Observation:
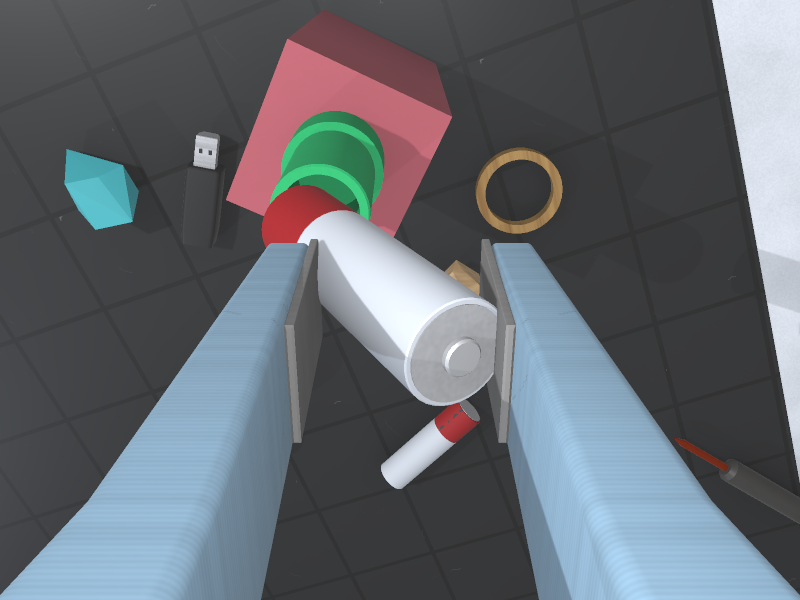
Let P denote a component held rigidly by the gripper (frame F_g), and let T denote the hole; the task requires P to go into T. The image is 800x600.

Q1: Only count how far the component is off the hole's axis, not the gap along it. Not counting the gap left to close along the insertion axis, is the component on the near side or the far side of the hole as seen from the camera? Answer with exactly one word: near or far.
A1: near
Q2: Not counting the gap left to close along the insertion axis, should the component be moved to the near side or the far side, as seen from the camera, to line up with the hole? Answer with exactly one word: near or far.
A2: far
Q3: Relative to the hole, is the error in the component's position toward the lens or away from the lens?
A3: Toward the lens
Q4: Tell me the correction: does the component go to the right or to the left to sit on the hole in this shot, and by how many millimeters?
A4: To the right, 2.6 millimeters
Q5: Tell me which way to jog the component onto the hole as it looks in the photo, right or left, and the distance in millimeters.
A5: Right, 2.6 millimeters
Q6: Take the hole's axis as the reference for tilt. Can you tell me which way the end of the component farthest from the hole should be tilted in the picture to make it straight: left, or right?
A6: Left
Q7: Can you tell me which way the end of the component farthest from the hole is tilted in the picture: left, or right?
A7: Right
